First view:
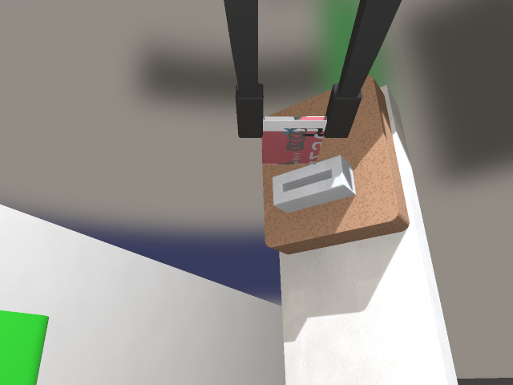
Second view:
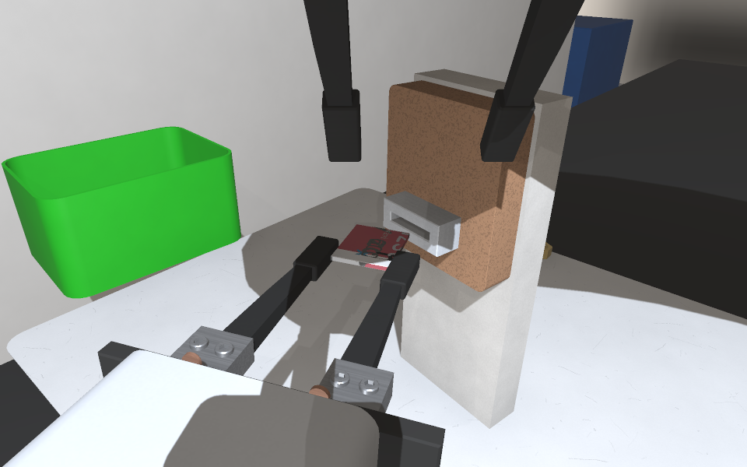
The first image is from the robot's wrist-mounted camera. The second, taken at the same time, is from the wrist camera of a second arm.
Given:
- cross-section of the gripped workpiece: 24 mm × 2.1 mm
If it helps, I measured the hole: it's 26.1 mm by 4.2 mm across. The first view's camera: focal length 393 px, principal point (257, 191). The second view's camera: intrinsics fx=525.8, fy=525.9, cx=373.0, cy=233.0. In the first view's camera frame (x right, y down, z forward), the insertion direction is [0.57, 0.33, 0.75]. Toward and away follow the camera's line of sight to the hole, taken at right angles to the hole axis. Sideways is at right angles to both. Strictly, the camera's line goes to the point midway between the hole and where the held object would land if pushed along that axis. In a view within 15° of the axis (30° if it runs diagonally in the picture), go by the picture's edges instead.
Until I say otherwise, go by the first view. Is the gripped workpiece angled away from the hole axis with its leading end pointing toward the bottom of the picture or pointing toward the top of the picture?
down
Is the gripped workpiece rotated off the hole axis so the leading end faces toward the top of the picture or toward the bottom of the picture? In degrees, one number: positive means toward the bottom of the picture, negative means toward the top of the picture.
+26.6
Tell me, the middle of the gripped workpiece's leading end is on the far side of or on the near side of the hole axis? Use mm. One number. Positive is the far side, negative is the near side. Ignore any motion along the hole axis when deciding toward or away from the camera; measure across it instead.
+2.0
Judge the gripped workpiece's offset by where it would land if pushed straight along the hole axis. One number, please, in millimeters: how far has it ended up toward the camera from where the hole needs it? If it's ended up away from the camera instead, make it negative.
-2.0 mm
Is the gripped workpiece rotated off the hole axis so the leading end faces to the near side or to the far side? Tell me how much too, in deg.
far side, 23.1°
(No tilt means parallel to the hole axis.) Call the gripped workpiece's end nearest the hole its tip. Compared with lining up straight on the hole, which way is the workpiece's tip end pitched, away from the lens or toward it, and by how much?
Away from the lens, 23.1°
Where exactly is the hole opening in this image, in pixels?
(305, 180)
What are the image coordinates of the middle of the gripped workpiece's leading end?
(288, 162)
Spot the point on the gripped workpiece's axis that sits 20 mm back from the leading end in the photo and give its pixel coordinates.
(292, 136)
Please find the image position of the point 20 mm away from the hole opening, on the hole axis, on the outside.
(283, 164)
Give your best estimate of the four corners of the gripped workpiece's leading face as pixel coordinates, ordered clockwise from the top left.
(262, 160), (315, 160), (315, 164), (262, 164)
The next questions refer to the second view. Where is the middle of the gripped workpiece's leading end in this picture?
(383, 230)
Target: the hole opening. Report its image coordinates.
(408, 226)
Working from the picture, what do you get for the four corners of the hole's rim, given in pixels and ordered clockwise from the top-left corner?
(390, 212), (428, 232), (428, 241), (390, 220)
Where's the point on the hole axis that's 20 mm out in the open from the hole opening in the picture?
(374, 238)
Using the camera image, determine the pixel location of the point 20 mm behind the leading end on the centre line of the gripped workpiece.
(369, 250)
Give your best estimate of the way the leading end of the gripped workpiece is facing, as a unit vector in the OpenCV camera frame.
[0.29, -0.41, 0.86]
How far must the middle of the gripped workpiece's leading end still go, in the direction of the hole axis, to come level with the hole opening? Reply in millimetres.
15.5 mm
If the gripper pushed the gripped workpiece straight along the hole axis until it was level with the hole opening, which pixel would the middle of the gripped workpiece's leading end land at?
(409, 220)
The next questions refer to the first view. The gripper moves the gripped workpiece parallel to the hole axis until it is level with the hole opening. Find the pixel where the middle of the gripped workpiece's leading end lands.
(305, 175)
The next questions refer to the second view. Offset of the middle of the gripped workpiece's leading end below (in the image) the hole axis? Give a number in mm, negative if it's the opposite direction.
-2.2
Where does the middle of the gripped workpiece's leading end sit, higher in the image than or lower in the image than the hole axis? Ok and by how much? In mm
higher, 2.2 mm
